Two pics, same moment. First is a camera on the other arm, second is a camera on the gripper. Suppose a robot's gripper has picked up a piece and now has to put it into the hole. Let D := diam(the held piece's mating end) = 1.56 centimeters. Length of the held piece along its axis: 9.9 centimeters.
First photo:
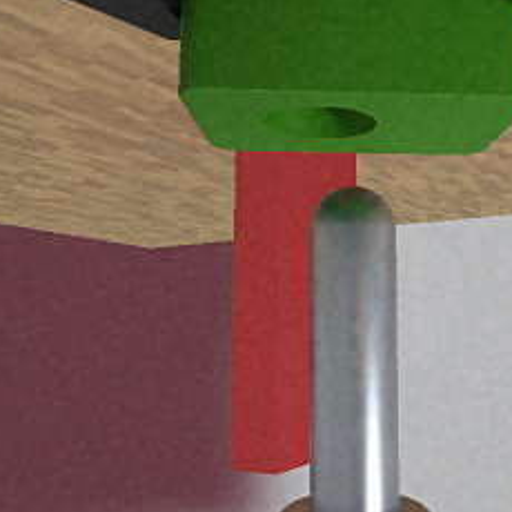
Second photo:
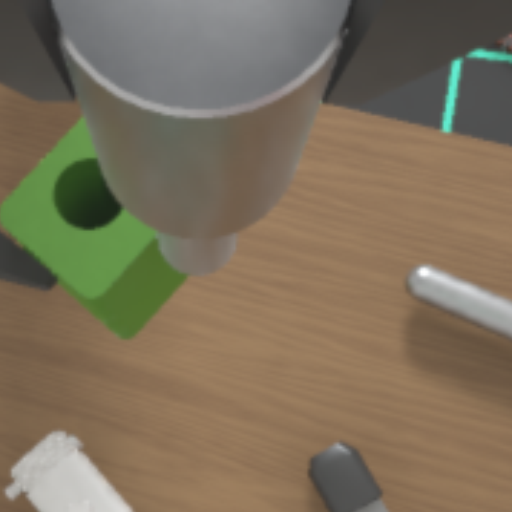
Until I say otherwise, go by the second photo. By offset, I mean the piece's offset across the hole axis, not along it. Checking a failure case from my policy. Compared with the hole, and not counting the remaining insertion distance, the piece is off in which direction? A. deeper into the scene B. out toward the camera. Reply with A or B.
B
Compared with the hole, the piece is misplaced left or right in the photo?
Right
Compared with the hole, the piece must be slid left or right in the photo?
Left
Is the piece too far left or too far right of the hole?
right
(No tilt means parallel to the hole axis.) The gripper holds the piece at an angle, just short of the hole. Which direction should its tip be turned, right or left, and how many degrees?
Right, 2 degrees
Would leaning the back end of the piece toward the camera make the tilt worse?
Yes
